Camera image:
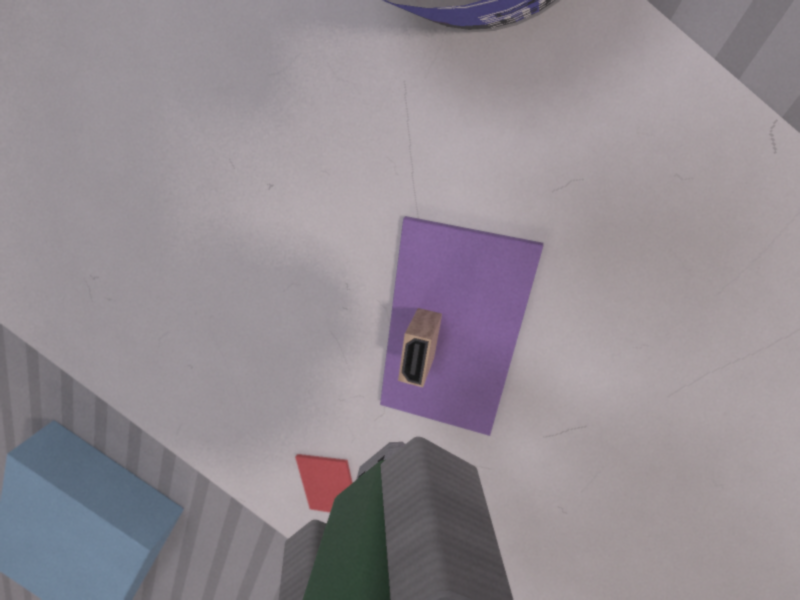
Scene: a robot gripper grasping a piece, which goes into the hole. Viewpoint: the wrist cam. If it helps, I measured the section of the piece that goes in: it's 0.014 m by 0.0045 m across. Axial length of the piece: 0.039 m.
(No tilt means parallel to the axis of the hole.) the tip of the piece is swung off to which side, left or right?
left
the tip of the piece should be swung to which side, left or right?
right
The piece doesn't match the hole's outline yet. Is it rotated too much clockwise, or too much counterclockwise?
It's rotated too much clockwise.
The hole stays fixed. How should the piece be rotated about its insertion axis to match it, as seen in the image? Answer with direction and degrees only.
counterclockwise 35 degrees
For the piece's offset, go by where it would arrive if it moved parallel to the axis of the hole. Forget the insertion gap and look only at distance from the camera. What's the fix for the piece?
Move it away from the camera.
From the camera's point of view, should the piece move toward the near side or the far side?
Toward the far side.
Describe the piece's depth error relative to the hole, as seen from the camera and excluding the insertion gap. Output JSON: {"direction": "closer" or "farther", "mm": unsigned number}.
{"direction": "closer", "mm": 5.3}
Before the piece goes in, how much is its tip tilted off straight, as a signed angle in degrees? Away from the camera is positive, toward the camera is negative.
+6°
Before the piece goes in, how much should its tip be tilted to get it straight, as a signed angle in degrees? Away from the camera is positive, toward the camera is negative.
-6°
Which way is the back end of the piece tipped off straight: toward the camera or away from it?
The back end is tipped toward the camera.
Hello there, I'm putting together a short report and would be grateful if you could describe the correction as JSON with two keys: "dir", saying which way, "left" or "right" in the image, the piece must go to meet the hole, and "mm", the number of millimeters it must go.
{"dir": "left", "mm": 2.3}
